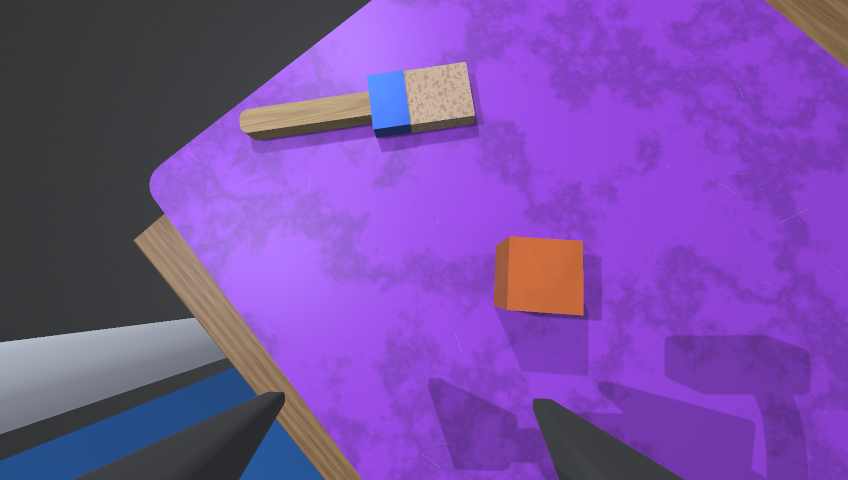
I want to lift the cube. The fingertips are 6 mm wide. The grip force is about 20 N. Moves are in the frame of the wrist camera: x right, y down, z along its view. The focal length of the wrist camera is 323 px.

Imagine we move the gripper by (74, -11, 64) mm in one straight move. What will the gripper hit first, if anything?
Nothing
